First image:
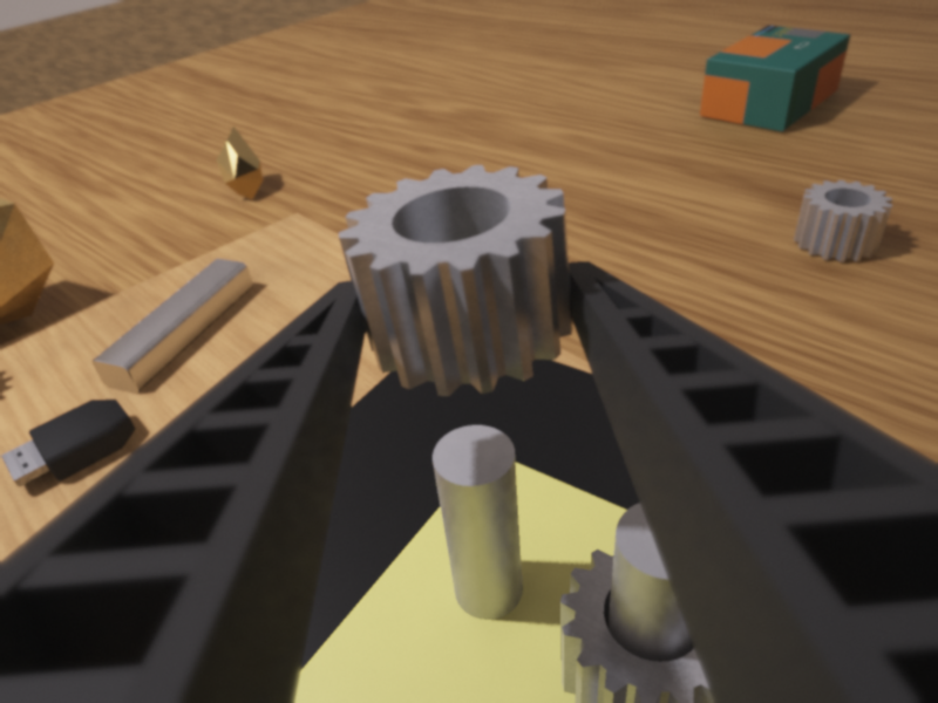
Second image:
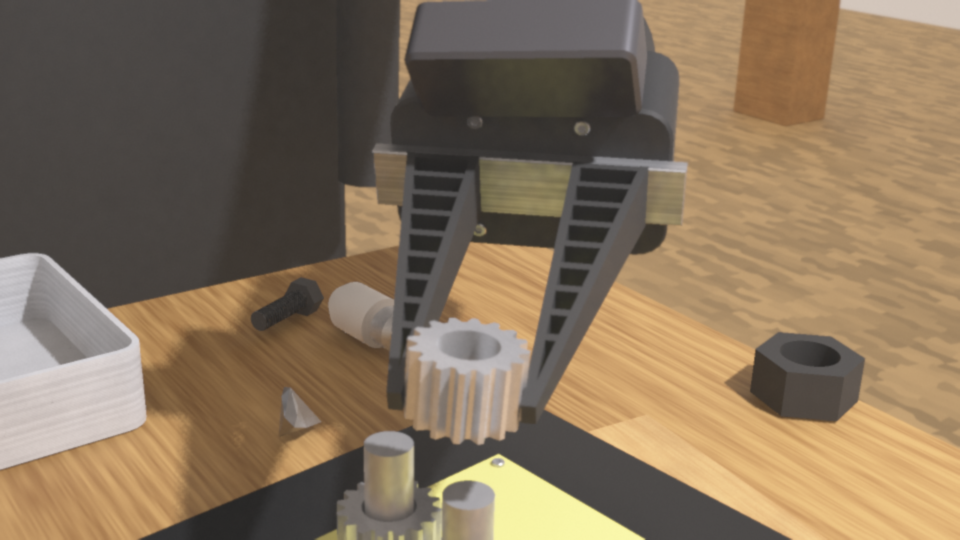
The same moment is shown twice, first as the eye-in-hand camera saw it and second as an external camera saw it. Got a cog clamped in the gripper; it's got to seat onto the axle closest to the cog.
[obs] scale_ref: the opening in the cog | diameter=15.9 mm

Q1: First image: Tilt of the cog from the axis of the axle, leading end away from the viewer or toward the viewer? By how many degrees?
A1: Toward, 1 degree
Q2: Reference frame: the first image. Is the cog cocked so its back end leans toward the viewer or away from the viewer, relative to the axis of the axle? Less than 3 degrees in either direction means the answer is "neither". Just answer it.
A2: neither
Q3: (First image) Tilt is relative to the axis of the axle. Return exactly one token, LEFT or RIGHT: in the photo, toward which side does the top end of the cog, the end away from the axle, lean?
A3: LEFT
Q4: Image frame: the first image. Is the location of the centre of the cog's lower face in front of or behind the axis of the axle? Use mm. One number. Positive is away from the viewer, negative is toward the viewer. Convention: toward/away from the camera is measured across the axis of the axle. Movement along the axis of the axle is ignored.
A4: 1.6
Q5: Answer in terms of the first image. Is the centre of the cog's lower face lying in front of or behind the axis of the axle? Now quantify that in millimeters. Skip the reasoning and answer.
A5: Behind, 1.6 mm
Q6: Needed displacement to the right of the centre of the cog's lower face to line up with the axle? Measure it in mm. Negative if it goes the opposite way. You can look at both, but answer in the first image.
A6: -1.7
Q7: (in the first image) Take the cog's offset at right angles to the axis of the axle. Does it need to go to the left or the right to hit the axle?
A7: left
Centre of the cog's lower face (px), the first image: x=471, y=328
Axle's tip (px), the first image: x=473, y=454
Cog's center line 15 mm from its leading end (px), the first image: x=455, y=239
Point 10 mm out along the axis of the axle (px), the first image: x=468, y=411
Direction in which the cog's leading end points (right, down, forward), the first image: [0.14, 0.78, 0.60]
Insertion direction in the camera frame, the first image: [0.08, 0.78, 0.62]
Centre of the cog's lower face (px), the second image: x=463, y=412
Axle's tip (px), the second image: x=468, y=494
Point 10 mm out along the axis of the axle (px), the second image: x=469, y=461
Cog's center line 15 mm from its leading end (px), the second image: x=467, y=359
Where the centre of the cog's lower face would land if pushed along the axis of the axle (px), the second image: x=461, y=497
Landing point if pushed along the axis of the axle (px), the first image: x=482, y=446
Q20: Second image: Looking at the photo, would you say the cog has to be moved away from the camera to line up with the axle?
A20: Yes
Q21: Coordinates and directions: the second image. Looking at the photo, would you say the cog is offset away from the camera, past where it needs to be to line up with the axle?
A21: No
